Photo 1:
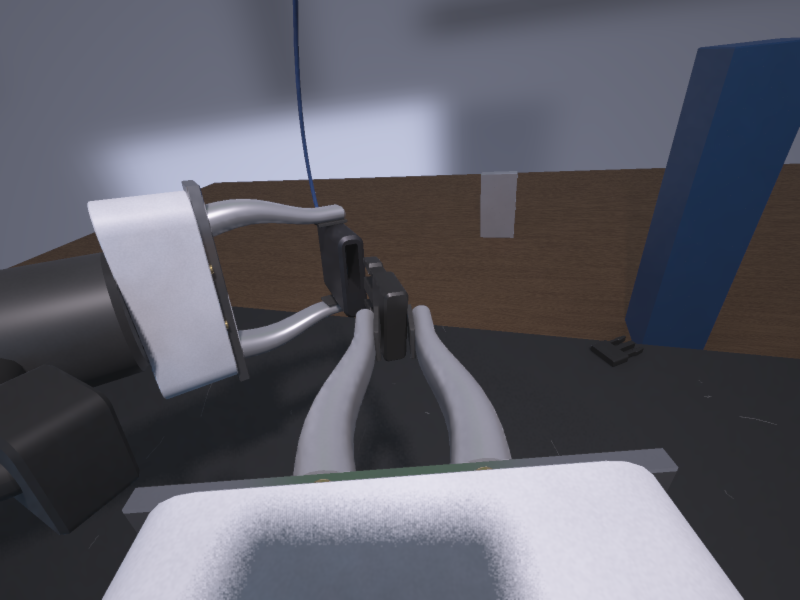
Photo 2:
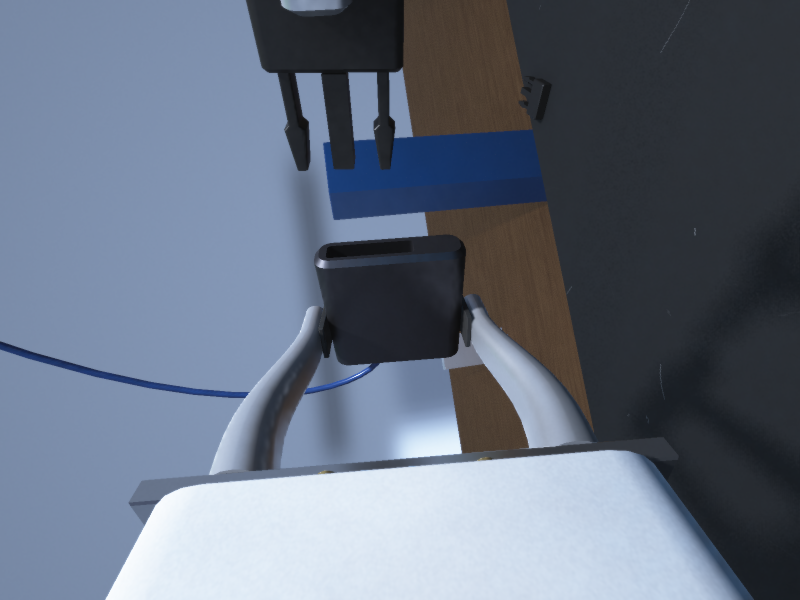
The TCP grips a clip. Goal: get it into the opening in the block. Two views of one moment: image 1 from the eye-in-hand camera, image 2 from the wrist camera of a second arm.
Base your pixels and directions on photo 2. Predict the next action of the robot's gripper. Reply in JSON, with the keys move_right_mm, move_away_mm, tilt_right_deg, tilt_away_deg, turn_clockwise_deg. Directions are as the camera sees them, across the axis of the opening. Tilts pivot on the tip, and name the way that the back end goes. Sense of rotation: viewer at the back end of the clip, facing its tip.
{"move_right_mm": 4.5, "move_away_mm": -0.2, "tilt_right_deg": -2, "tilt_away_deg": 8, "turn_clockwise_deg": -1}

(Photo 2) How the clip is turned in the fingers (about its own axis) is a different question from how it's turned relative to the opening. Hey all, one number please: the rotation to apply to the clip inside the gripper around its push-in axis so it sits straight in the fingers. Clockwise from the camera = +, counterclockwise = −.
-4.1°

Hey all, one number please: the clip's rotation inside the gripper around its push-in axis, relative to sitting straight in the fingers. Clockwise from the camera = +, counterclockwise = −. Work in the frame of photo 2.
4.1°
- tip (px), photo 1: (370, 280)
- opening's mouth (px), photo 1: (353, 269)
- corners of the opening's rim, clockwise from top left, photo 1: (344, 245), (357, 243), (361, 291), (348, 293)
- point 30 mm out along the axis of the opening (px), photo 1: (371, 288)
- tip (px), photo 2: (344, 164)
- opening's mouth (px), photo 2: (370, 249)
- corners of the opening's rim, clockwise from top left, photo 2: (327, 246), (412, 240), (414, 251), (325, 258)
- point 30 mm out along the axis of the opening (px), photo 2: (360, 162)
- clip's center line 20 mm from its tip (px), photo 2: (336, 90)
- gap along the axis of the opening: 29.9 mm
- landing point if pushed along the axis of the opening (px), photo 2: (357, 250)
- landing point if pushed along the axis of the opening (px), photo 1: (352, 261)
